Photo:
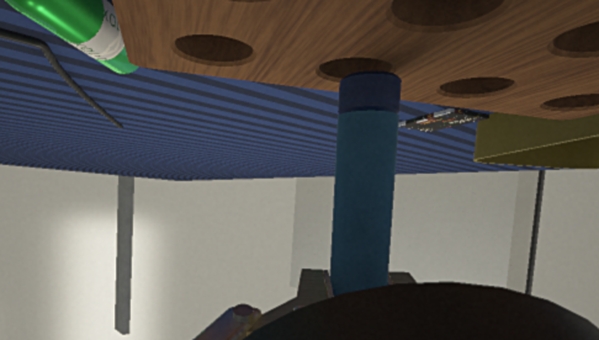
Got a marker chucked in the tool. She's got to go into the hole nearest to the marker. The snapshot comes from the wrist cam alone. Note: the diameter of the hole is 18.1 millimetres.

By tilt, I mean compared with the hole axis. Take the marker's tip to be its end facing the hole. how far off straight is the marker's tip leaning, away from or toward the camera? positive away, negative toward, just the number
-2°
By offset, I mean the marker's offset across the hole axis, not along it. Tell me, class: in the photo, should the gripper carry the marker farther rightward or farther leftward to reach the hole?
It should carry it farther leftward.
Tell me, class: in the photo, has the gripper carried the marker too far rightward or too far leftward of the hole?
It has carried it too far rightward.
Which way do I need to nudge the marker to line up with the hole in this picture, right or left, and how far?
Left, 4 mm
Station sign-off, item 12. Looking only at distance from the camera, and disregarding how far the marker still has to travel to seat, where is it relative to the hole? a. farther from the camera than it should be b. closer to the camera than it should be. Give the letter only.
b
